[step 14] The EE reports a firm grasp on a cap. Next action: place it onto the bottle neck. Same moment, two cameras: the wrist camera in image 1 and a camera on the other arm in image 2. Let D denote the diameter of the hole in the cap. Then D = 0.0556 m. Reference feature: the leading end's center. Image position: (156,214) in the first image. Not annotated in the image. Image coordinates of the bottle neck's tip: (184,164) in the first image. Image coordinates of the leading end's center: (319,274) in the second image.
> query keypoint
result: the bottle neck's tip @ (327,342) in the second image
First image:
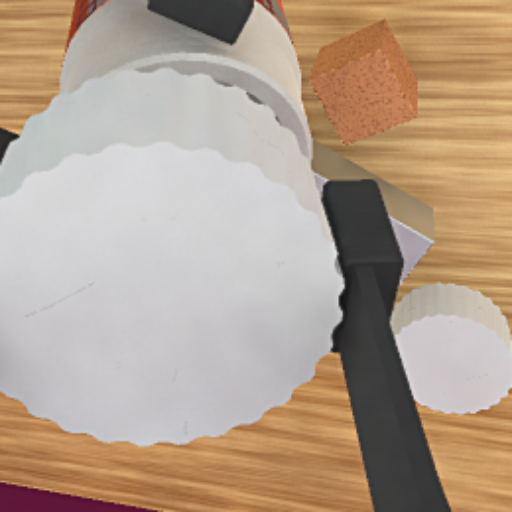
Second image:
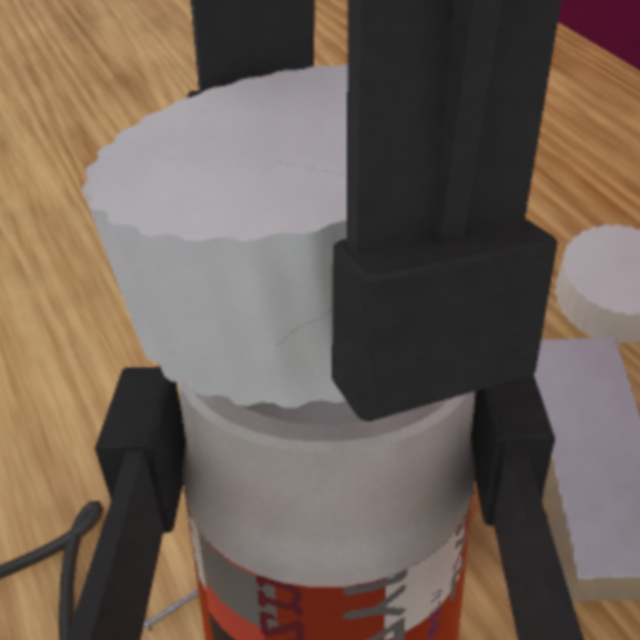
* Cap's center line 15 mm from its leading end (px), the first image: (154,266)
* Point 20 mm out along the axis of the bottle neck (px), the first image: (187,234)
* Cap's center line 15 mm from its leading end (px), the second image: (304,194)
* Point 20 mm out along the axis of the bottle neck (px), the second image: (326,245)
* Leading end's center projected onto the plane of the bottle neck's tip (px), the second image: (321,364)
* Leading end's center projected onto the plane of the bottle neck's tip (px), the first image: (157,152)
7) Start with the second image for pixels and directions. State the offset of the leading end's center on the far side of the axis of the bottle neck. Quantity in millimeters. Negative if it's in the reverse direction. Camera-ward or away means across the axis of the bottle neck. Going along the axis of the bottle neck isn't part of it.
-6.6
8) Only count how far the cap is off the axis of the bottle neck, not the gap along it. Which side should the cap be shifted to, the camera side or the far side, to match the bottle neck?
The far side, 6.6 mm.
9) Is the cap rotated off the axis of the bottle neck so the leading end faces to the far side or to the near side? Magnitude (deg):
4° to the far side
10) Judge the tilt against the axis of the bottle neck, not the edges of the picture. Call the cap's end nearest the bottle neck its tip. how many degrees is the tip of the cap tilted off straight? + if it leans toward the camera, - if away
-4°
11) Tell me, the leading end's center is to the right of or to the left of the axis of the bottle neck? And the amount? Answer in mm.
1.2 mm left
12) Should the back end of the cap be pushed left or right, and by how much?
Right, 8°
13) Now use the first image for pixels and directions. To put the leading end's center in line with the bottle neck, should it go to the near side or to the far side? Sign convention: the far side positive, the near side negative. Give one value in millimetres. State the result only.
3.6
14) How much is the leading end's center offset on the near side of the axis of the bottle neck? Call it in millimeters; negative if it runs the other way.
3.6
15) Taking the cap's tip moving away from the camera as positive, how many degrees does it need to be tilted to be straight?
-9°
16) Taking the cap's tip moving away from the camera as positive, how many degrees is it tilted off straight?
9°
